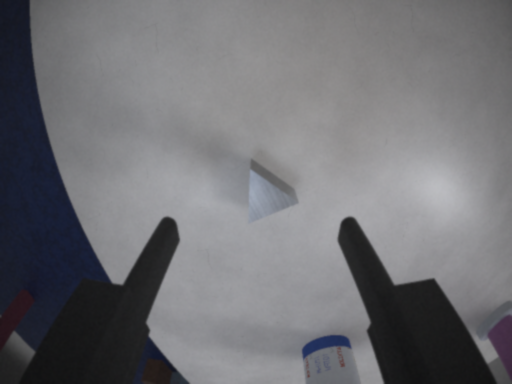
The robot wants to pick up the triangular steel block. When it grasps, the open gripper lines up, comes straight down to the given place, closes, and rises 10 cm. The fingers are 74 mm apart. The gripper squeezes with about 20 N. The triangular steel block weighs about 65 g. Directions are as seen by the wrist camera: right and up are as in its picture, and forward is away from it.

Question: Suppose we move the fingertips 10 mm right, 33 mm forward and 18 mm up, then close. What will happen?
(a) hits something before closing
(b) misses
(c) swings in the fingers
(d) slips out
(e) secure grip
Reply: e

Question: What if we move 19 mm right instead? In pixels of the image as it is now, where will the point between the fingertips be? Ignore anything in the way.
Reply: (301, 230)

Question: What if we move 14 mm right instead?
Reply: (289, 231)

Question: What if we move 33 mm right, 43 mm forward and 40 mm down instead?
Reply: (308, 280)

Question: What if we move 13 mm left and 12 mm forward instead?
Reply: (231, 227)

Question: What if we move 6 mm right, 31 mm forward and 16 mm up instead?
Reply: (268, 195)

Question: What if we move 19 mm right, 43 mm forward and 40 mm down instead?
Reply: (286, 280)

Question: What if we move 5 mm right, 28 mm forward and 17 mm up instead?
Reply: (267, 193)
